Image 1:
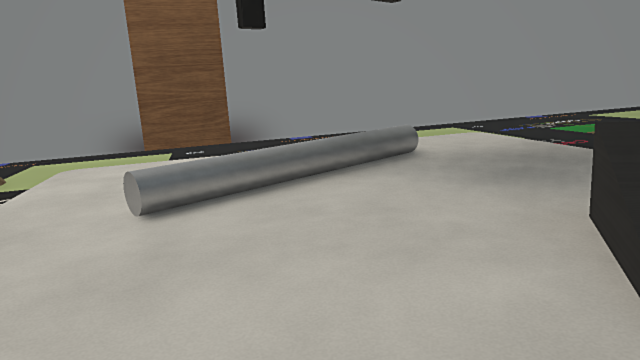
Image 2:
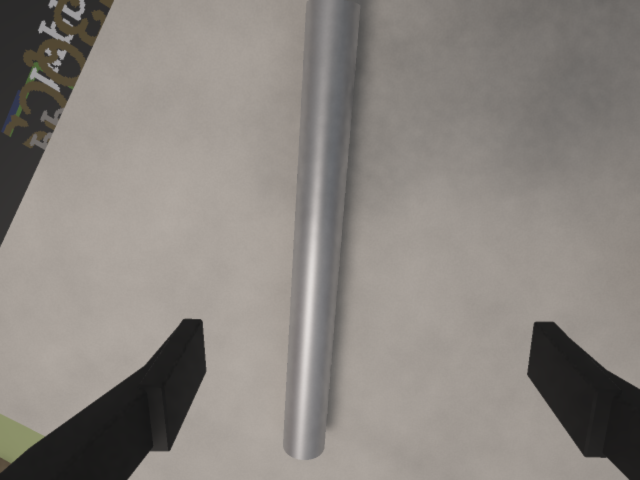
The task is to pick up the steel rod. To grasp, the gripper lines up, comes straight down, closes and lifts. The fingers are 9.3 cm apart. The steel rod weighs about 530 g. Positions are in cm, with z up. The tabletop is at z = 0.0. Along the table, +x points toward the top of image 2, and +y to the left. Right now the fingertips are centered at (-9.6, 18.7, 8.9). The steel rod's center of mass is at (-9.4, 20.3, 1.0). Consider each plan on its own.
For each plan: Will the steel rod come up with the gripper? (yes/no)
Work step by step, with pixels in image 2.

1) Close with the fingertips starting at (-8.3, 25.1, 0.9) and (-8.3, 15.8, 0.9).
Open fingertips: (207, 229) and (420, 230)
Their height above the table: 0.9 cm
Way in: clear.
The fingers overlap it by 1.1 cm from their tips.
Width at the pads: 2.1 cm
Once gripped, the pads press on it head-on.
Weight: about 530 g
Center of mass: (316, 253), 1.1 cm horizontally from the middle of where it's gripped
The pads can hold that.
Answer: yes

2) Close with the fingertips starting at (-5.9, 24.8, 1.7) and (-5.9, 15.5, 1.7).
Open fingertips: (207, 177) and (435, 179)
Their height above the table: 1.7 cm
Way in: clear.
The fingers overlap it by 0.3 cm from their tips.
They meet a corner or a slope.
That's too steep for friction to hold.
Answer: no

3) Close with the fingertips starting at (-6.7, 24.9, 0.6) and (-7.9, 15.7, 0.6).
Open fingertips: (212, 192) and (422, 220)
Their height above the table: 0.6 cm
Way in: clear.
The fingers overlap it by 1.5 cm from their tips.
Width at the pads: 2.1 cm
Once gripped, the pads press on it head-on.
Weight: about 530 g
Center of mass: (316, 253), 2.0 cm horizontally from the middle of where it's gripped
The pads can hold that.
Answer: yes

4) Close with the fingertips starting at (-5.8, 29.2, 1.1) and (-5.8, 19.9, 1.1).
Open fingertips: (108, 172) and (327, 173)
Their height above the table: 1.1 cm
Way in: a finger hits the steel rod at (329, 157).
Answer: no

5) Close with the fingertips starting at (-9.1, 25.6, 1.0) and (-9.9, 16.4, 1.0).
Open fingertips: (197, 247) and (406, 264)
Their height above the table: 1.0 cm
Way in: clear.
The fingers overlap it by 1.1 cm from their tips.
Width at the pads: 2.0 cm
Once gripped, the pads press on it head-on.
Weight: about 530 g
Center of mass: (316, 253), 0.2 cm horizontally from the middle of where it's gripped
The pads can hold that.
Answer: yes

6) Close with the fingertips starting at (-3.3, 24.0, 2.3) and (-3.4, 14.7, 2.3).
Open fingertips: (220, 114) and (464, 114)
Their height above the table: 2.3 cm
Way in: clear.
Between the pads: nothing. They close 0.3 cm short of it.
Answer: no

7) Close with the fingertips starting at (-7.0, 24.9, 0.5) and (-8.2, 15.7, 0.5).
Open fingertips: (212, 197) and (420, 225)
Their height above the table: 0.5 cm
Way in: clear.
The fingers overlap it by 1.6 cm from their tips.
Width at the pads: 2.1 cm
Once gripped, the pads press on it head-on.
Weight: about 530 g
Center of mass: (316, 253), 1.8 cm horizontally from the middle of where it's gripped
The pads can hold that.
Answer: yes
